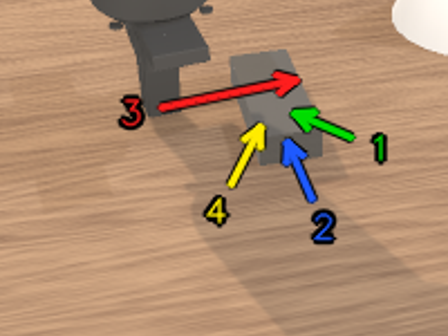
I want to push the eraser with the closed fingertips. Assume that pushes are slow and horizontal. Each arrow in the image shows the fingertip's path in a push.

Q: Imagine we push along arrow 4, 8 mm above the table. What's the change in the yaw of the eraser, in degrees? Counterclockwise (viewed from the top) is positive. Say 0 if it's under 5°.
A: 16
